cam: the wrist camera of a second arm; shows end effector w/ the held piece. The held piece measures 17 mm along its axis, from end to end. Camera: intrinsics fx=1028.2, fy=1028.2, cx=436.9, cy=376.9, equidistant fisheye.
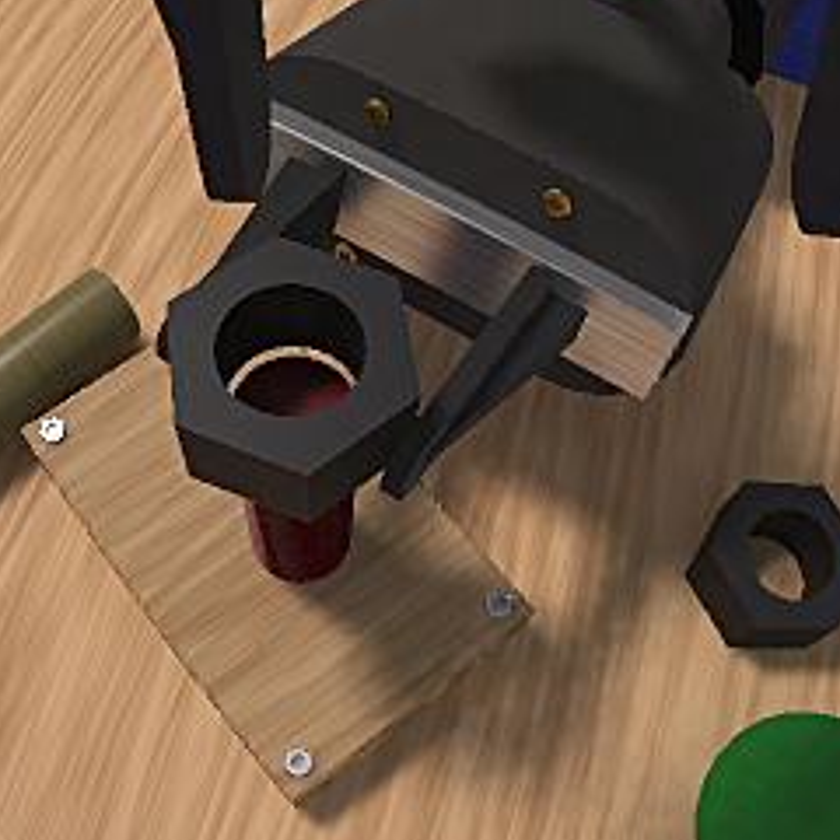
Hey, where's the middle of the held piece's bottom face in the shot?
x=293, y=406
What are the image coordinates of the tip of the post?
x=293, y=410
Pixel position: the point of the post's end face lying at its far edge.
x=290, y=356
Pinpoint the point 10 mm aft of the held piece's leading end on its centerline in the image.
x=291, y=373
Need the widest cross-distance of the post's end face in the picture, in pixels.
122
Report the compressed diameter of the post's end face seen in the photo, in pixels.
109
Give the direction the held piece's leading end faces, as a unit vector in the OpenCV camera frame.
[-0.10, 0.48, 0.87]
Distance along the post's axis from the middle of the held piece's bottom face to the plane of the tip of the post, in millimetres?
1.3 mm
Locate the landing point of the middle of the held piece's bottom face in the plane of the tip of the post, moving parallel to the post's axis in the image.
x=293, y=410
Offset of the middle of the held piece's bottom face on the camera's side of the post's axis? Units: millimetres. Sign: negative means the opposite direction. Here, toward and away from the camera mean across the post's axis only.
0.1
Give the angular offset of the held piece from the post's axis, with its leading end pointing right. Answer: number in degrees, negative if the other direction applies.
0
